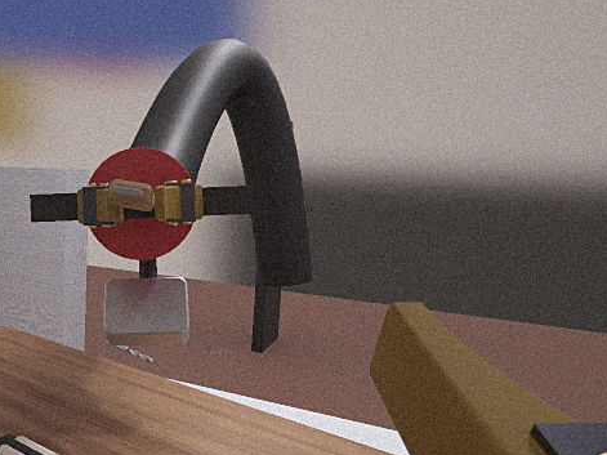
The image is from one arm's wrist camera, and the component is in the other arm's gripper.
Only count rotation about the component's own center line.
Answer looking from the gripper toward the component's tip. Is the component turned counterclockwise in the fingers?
Yes
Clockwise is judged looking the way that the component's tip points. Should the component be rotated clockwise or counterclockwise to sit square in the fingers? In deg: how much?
Clockwise, 12°
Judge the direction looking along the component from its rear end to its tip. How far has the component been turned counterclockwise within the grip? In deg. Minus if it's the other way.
+12
